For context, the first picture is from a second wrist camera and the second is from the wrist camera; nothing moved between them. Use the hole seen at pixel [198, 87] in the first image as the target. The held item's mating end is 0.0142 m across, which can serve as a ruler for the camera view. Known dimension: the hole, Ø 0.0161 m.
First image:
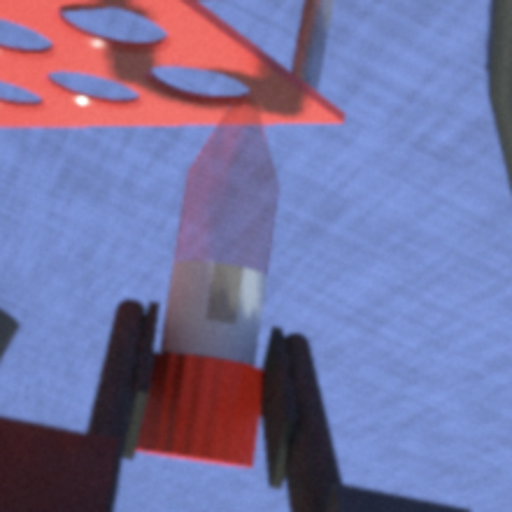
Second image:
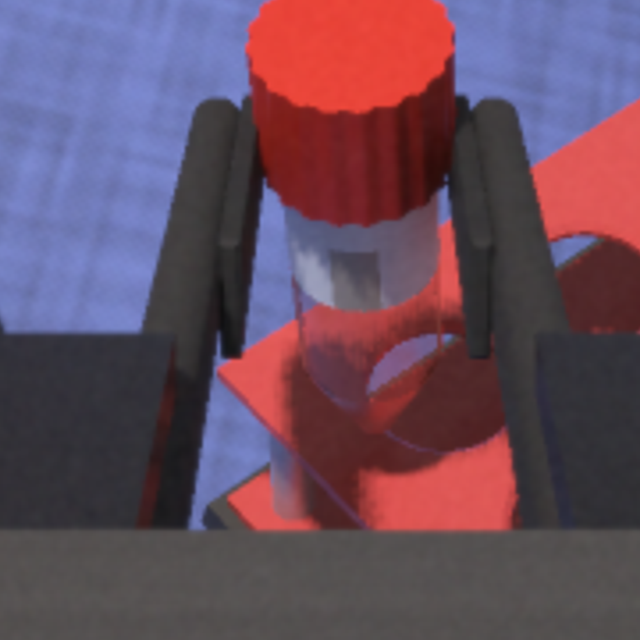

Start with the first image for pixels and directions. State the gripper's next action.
Swing the held item's back end 2.7 degrees to the left, pivoting on its tip. Move the held item 7.5 mm to the left and 6.5 mm away from the viewer. Then push it straight in.
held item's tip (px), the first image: (244, 101)
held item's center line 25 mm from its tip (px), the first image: (221, 260)
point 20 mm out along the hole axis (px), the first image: (173, 207)
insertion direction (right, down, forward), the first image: [0.19, -0.97, 0.18]
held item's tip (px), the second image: (375, 420)
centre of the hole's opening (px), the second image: (442, 384)
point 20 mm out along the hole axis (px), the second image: (448, 261)
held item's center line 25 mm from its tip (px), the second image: (365, 264)
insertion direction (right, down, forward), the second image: [0.00, 0.75, 0.66]
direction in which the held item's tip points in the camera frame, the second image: [0.05, 0.74, 0.67]
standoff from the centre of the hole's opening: 2.9 mm
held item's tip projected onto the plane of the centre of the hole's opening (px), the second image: (375, 436)
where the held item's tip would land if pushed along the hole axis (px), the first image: (248, 84)
